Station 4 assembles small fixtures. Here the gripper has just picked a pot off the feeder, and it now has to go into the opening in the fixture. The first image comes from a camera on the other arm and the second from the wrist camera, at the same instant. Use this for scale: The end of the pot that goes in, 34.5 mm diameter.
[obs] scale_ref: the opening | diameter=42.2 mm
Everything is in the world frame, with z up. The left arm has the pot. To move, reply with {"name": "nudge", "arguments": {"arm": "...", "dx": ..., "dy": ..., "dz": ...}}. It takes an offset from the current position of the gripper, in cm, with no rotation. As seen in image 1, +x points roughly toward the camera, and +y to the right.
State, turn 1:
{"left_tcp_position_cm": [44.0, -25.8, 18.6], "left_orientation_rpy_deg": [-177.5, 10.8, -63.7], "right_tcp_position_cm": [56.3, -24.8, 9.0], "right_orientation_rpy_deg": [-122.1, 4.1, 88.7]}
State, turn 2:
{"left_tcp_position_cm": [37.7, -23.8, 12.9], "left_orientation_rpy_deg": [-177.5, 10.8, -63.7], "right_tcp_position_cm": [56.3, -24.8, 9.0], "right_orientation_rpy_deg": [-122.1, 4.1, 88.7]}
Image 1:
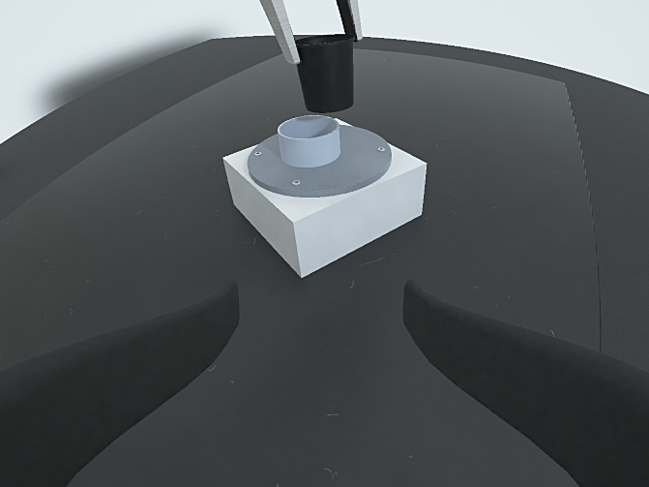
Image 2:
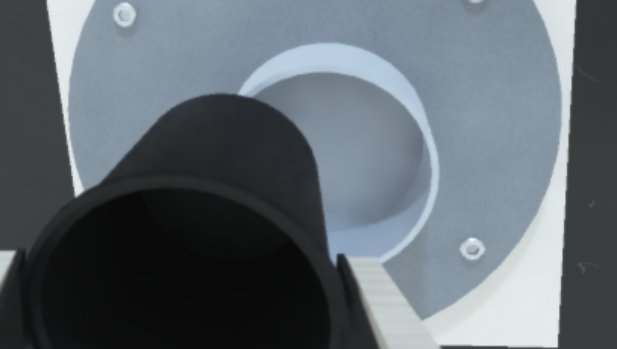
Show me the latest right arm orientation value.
[-122.1, 4.1, 88.7]

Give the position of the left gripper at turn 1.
[44.0, -25.8, 18.6]
